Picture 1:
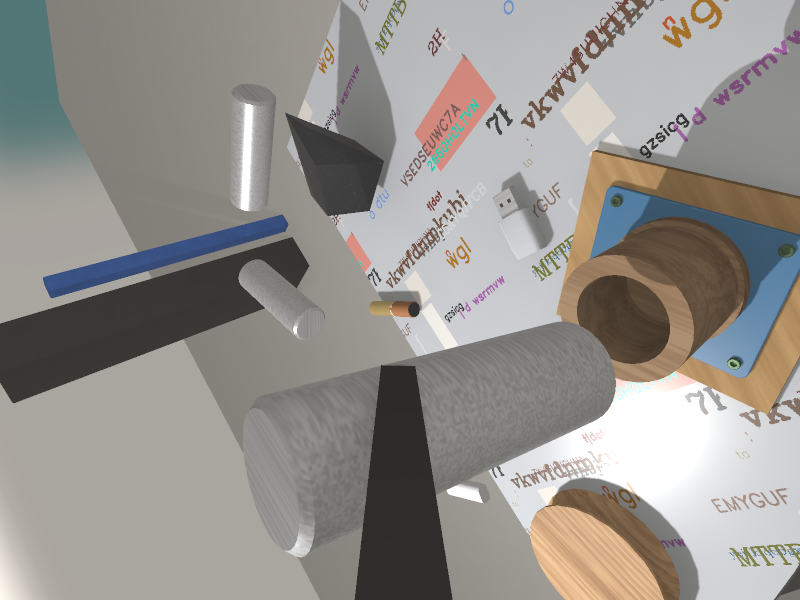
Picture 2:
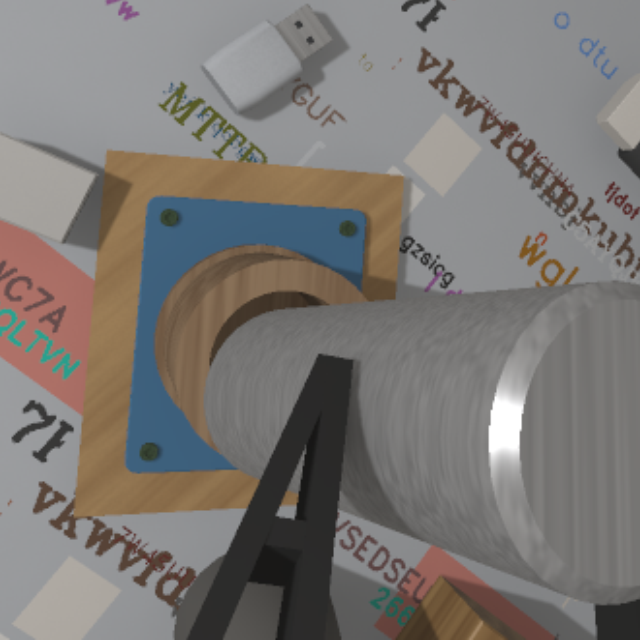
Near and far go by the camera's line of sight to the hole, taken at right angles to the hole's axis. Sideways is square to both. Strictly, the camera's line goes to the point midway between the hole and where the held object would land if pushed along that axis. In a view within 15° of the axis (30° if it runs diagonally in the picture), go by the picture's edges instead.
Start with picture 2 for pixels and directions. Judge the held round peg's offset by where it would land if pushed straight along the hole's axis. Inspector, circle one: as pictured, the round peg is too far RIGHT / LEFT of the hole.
Left
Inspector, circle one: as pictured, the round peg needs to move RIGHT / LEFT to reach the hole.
Right
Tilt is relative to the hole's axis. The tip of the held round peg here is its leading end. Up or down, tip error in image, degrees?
Down 6.8°
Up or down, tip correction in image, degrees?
Up 6.8°
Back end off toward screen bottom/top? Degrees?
Toward screen top, 6.8°
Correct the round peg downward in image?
No
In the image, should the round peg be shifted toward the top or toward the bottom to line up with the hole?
Toward the top
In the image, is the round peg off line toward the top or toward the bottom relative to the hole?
Toward the bottom
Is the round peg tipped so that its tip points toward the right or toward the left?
Its tip points toward the left.
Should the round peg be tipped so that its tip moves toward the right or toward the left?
Its tip should move toward the right.
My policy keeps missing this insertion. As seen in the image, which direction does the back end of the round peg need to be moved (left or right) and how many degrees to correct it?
Left, 9.9 degrees
